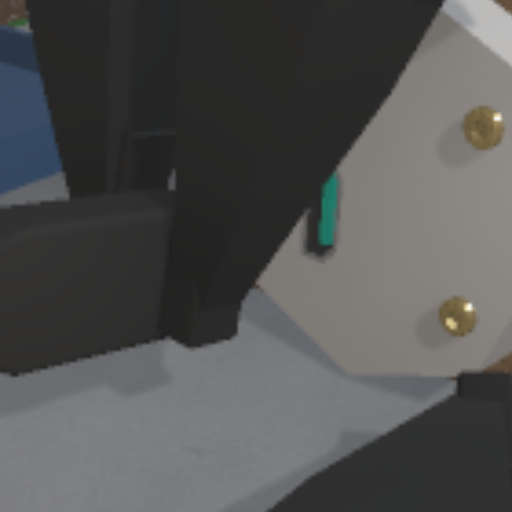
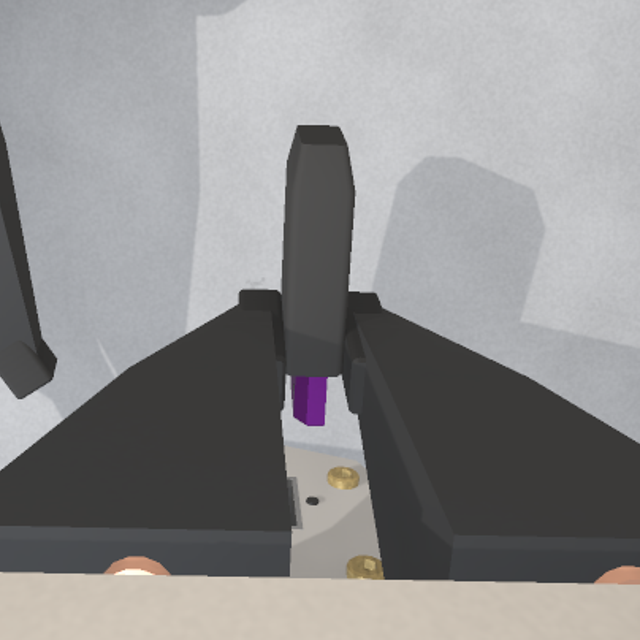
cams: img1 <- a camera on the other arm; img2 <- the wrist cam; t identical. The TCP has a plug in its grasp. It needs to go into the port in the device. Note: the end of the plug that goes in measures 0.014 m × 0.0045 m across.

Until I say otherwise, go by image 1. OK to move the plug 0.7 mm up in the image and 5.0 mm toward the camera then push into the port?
Not yet. Swing the plug's rear end 8 degrees down in the image and 6 degrees away from the camera, pivoting on its tip. Then make that move, and push it straight in.
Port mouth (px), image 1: (321, 209)
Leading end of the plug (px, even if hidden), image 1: (225, 251)
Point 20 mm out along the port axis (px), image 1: (219, 248)
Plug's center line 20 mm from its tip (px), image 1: (113, 272)
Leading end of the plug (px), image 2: (306, 401)
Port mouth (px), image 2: (278, 501)
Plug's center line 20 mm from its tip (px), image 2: (312, 283)
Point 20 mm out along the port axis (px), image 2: (284, 377)
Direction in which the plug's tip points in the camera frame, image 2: [-0.03, 0.95, 0.31]
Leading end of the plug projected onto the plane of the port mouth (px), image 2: (301, 491)
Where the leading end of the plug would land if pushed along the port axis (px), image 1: (300, 223)

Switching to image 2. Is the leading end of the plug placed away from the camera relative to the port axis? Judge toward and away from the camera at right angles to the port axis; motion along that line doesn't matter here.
Yes

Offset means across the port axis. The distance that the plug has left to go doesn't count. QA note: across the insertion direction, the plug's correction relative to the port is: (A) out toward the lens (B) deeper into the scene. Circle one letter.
A
